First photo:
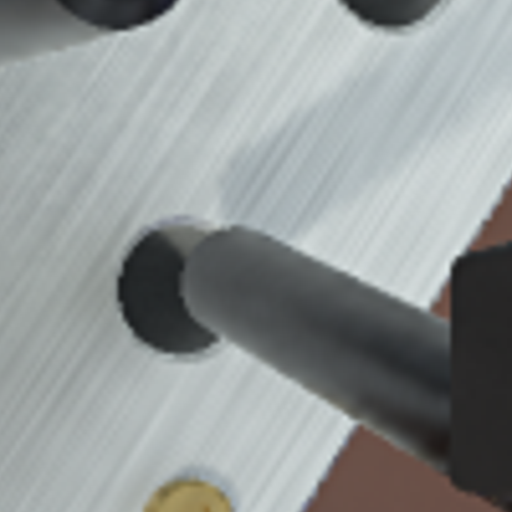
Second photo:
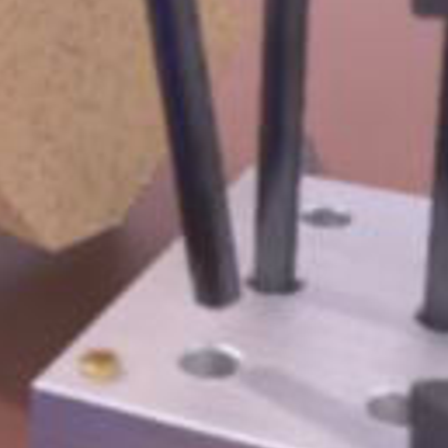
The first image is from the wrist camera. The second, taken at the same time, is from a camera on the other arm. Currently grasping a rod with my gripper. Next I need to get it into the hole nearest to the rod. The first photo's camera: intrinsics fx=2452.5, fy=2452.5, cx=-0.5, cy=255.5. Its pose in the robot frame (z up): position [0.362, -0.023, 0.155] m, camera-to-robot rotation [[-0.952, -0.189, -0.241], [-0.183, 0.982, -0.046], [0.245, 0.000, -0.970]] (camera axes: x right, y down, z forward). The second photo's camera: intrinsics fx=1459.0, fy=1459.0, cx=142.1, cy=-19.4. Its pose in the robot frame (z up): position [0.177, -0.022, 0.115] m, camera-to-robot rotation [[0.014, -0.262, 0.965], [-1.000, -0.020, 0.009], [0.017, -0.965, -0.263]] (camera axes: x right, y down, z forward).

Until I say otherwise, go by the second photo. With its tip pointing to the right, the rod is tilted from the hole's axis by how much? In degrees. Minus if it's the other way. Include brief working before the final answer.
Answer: Tip at (218, 301)
30 mm back along its center line: (178, 45)
If it were straight, that would be at (227, 38)
The difference has a component of 49.0 px to the left
At about 9.7 px/mm, that's 49.0 / 9.7 = 5.1 mm
Its tail end leans asin(5.1 / 30) = 10° that way, so its tip points to the right
Final answer: 10
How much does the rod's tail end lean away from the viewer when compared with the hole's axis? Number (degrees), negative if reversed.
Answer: -3
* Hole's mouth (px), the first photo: (182, 290)
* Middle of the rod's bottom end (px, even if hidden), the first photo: (228, 277)
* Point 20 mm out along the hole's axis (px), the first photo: (324, 296)
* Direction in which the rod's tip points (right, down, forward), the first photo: [-0.25, -0.18, 0.95]
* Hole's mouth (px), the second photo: (210, 360)
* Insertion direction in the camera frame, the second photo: [-0.02, 0.96, 0.26]
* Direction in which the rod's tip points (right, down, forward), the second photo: [0.15, 0.94, 0.30]
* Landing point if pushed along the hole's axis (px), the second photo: (216, 360)
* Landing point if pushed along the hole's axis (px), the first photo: (183, 276)
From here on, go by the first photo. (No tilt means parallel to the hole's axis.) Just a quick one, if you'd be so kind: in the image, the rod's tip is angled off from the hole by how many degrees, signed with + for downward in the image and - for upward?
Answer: -10°
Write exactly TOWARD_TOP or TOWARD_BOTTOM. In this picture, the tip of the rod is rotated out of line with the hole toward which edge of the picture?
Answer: TOWARD_TOP
